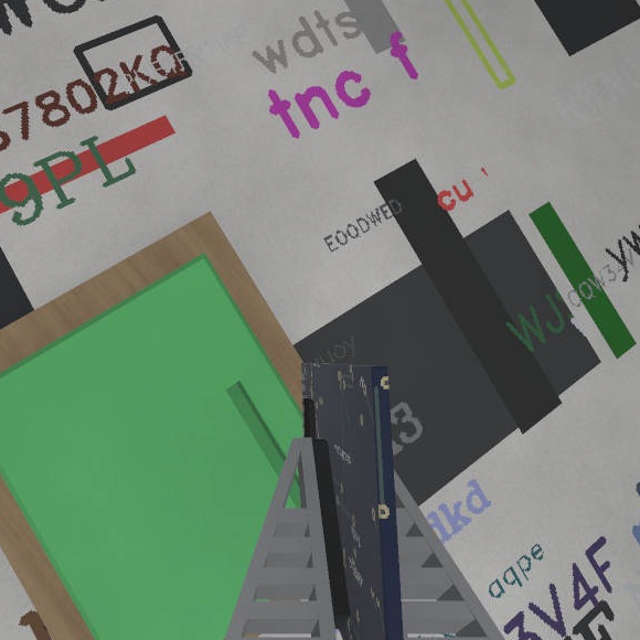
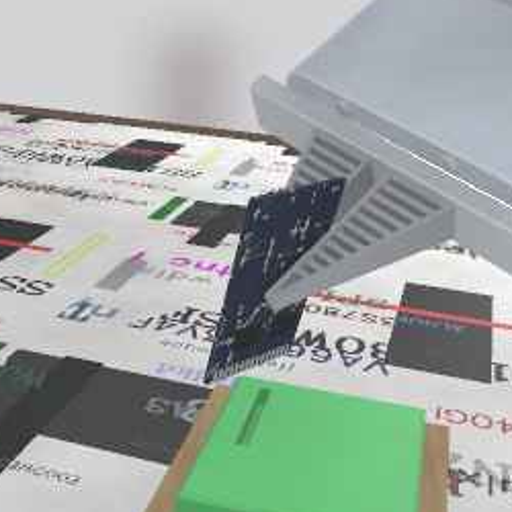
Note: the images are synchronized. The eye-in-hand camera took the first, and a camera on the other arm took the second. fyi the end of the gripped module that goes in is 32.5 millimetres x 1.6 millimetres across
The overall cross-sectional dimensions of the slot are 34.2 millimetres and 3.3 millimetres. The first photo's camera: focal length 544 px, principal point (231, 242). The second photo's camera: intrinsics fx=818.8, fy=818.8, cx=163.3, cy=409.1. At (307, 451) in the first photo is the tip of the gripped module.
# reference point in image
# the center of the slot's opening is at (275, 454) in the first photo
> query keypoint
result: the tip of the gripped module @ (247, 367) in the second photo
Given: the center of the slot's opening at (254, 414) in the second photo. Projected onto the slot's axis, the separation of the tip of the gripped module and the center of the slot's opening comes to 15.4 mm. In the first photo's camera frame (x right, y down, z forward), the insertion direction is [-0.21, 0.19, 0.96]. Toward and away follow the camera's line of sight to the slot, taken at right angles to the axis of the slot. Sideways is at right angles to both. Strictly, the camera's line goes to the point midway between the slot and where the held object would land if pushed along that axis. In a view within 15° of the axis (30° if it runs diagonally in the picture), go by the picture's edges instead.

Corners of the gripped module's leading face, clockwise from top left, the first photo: (301, 362), (309, 362), (314, 546), (306, 546)
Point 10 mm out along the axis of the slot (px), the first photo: (290, 463)
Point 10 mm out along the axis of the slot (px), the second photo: (257, 383)
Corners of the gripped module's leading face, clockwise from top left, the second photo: (202, 382), (285, 350), (289, 353), (206, 386)
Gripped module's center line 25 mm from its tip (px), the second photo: (270, 291)
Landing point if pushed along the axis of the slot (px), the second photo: (242, 415)
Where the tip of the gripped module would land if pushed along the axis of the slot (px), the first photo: (283, 439)
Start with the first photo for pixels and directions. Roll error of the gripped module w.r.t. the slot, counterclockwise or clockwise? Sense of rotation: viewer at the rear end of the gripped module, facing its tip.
Clockwise
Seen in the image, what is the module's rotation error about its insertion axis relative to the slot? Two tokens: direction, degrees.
clockwise 32
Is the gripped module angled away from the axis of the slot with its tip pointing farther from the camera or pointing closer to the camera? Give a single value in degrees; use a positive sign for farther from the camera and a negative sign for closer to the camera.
11
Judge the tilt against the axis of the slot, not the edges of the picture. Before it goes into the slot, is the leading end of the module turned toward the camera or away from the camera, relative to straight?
away
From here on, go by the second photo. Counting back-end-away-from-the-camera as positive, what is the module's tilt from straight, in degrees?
-9 degrees
